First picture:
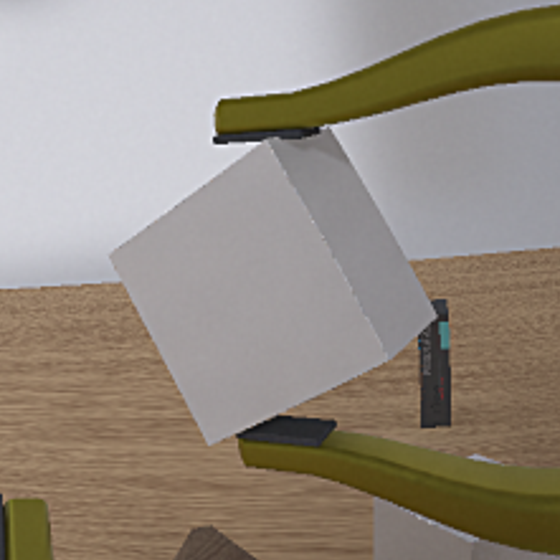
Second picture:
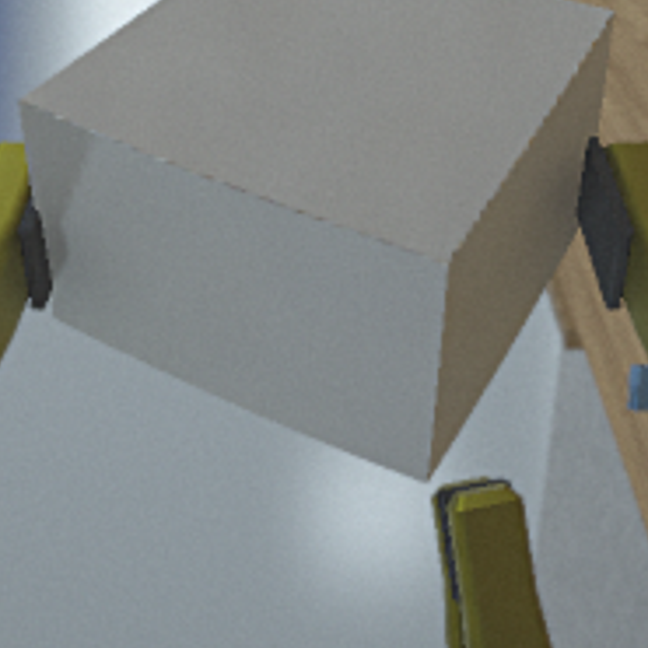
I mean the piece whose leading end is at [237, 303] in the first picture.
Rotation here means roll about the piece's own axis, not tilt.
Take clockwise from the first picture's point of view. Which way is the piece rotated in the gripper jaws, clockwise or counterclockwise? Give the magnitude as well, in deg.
29.1° counterclockwise

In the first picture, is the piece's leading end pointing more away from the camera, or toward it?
Toward

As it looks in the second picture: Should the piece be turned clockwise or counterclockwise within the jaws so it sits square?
Counterclockwise

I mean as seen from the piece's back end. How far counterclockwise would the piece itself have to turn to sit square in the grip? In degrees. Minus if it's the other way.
29.1
